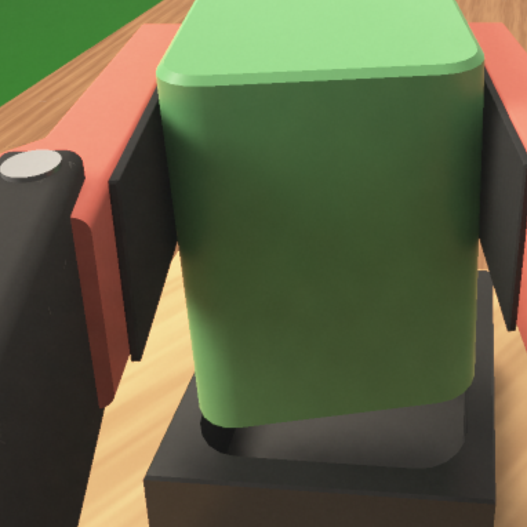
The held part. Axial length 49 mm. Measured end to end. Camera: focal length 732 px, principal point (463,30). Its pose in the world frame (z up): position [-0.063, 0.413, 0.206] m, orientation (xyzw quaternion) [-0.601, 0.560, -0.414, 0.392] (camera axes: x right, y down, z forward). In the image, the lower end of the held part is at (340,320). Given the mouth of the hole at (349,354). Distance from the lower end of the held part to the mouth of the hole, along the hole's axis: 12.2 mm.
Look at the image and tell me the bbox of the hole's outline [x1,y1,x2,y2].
[184, 268, 471, 472]

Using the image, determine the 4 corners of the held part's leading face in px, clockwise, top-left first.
(234,258), (438,241), (474,398), (201,432)

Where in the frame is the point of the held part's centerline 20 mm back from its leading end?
(335,208)

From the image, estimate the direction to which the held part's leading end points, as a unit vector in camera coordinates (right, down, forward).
[-0.02, 0.94, 0.34]

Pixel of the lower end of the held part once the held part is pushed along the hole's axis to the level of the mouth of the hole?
(340,381)

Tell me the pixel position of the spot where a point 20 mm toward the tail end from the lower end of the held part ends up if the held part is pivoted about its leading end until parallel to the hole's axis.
(340,209)

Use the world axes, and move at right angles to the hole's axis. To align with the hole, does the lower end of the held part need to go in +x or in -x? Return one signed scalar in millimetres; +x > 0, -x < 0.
5.6

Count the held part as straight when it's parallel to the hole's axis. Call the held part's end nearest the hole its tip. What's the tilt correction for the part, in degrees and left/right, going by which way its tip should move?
2° left

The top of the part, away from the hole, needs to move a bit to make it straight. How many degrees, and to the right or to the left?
2° to the right

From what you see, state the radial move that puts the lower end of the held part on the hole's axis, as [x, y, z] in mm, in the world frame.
[5.6, -0.6, 0.0]

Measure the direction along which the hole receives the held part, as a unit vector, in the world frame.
[0.00, 0.00, -1.00]

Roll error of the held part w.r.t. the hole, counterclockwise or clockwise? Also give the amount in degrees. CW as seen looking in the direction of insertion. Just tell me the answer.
11 degrees counterclockwise

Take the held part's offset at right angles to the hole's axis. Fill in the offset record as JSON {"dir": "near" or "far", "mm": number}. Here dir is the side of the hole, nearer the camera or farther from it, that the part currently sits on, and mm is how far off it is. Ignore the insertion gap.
{"dir": "near", "mm": 5.5}

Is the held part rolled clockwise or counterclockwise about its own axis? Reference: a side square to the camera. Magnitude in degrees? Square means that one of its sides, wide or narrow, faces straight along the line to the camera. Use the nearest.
1 degree clockwise

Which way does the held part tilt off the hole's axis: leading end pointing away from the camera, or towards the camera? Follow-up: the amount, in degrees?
1 degree towards

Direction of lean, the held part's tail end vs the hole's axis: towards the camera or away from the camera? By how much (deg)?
1 degree away

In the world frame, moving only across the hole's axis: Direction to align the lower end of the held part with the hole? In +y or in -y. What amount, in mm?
0.6 mm -y

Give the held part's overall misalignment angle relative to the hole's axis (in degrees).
2

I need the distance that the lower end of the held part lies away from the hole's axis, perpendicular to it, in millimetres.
5.7
